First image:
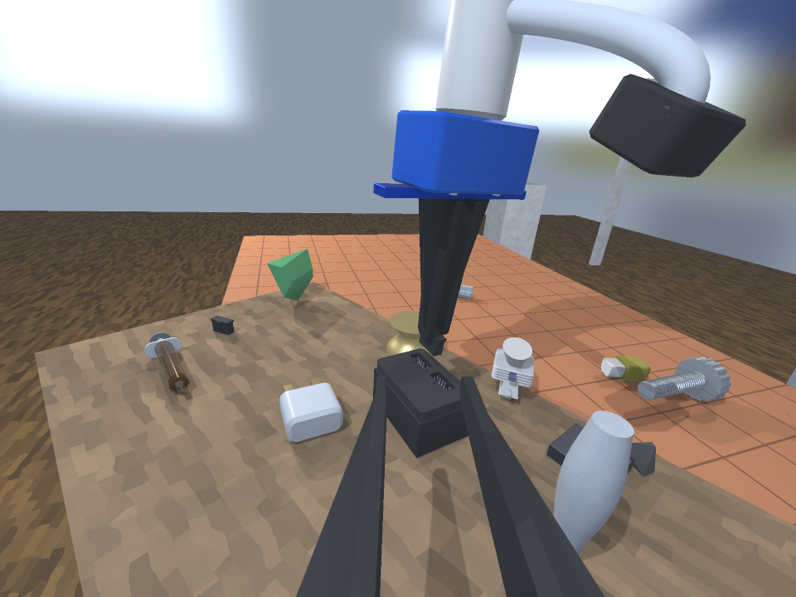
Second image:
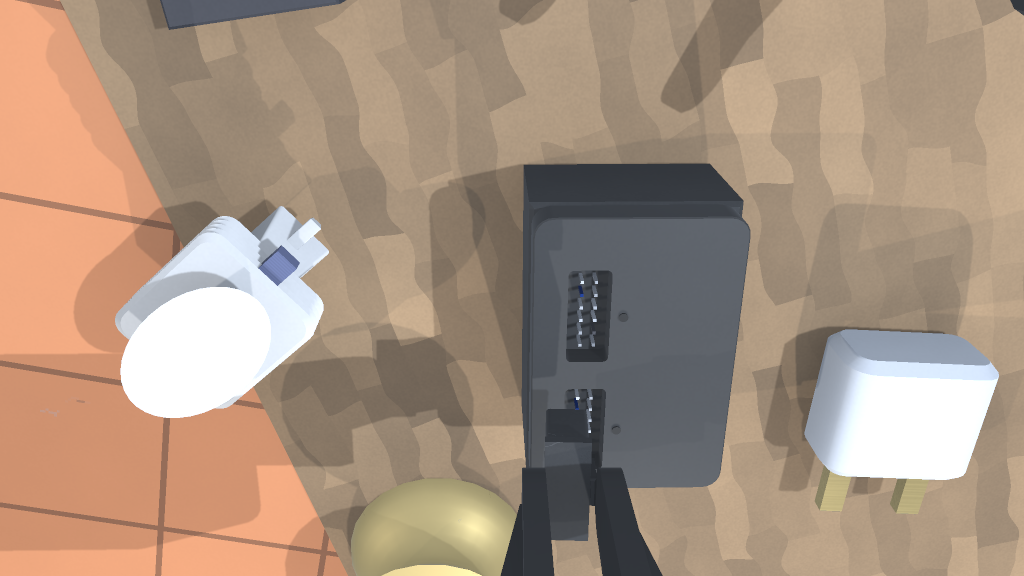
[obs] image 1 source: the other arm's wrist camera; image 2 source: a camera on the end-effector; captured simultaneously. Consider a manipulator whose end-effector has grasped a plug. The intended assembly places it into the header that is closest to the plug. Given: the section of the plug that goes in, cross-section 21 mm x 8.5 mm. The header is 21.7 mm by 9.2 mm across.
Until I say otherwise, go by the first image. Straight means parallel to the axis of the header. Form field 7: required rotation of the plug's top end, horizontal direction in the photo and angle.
Left, 5°
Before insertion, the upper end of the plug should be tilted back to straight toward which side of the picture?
Left
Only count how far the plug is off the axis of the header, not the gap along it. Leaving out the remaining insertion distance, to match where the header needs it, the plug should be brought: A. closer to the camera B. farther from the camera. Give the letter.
A
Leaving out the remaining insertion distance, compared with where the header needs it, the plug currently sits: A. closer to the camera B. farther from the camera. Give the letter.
B
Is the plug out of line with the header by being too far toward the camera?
No
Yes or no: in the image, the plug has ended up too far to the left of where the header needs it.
No
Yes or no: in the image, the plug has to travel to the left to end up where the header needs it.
Yes
